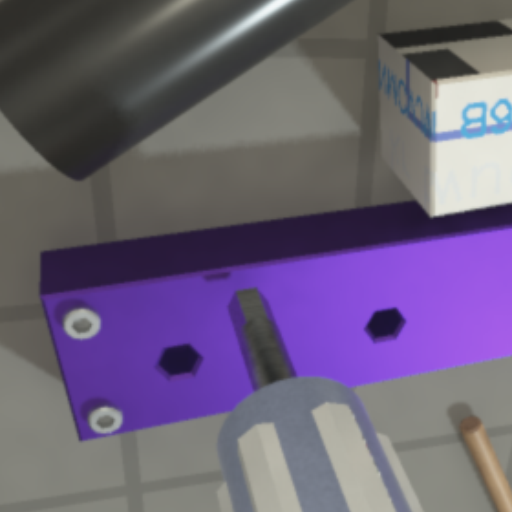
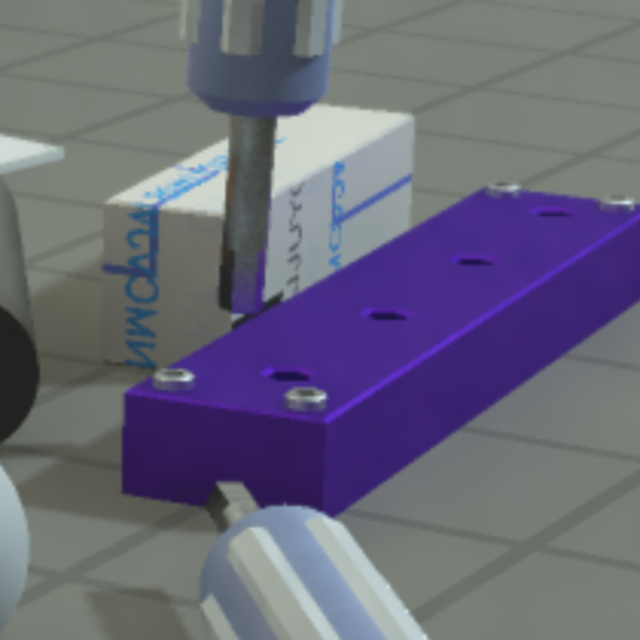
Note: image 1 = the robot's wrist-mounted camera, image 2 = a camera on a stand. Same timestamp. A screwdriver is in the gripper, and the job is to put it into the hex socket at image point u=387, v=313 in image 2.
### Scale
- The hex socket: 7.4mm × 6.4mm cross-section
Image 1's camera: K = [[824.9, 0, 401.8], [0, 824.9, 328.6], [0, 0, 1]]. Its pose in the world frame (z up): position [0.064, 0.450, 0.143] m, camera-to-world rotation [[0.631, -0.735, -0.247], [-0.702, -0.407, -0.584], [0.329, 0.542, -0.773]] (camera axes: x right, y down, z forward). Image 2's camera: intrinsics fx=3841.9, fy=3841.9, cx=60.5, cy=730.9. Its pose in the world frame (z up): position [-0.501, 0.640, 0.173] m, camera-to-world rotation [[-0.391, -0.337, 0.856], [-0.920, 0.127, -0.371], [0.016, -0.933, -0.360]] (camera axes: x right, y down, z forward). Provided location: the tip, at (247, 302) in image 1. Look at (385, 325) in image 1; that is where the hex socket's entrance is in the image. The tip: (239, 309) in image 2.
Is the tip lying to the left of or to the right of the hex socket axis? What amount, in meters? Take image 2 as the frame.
left, 0.023 m

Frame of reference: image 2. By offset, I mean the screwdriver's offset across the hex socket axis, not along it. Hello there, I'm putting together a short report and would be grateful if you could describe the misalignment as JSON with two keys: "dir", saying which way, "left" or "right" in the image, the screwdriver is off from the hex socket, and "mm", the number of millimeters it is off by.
{"dir": "left", "mm": 23}

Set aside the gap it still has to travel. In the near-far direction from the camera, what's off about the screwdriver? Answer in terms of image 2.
It's too near the camera.

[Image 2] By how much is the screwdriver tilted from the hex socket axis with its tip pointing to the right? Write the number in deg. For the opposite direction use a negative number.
-2
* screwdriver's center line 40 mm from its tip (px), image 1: (303, 462)
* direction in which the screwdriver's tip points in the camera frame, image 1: [-0.33, -0.57, 0.75]
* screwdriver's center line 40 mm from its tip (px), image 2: (258, 50)
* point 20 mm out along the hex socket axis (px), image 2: (393, 189)
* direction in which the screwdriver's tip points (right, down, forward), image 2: [-0.05, 0.93, 0.37]
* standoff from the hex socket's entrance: 0.005 m
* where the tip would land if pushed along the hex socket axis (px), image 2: (238, 341)
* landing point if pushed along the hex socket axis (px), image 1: (241, 287)

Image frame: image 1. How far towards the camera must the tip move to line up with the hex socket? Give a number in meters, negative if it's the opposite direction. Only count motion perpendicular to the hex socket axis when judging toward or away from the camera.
-0.022

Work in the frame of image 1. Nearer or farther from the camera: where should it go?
farther

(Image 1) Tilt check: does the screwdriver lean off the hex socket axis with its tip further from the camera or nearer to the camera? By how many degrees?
nearer, 2 degrees

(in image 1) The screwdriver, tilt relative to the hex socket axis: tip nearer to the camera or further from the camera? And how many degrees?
nearer, 2 degrees
